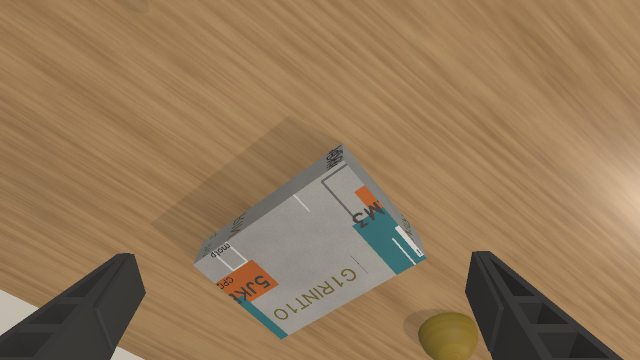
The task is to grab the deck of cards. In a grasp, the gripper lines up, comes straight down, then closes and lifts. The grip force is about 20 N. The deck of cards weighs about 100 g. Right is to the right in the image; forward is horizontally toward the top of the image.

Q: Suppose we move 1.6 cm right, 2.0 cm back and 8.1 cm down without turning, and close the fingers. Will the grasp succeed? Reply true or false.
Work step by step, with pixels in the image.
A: Open fingertips: (247, 195) and (446, 193)
Their height above the table: 0.7 cm
Way in: clear.
The fingers overlap it by 1.2 cm from their tips.
They meet a corner or a slope.
That's too steep for friction to hold.
Answer: false

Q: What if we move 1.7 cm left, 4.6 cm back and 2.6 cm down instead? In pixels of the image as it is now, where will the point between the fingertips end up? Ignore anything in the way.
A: (268, 317)

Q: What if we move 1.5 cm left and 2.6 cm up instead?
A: (231, 342)

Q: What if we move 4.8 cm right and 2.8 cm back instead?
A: (451, 341)
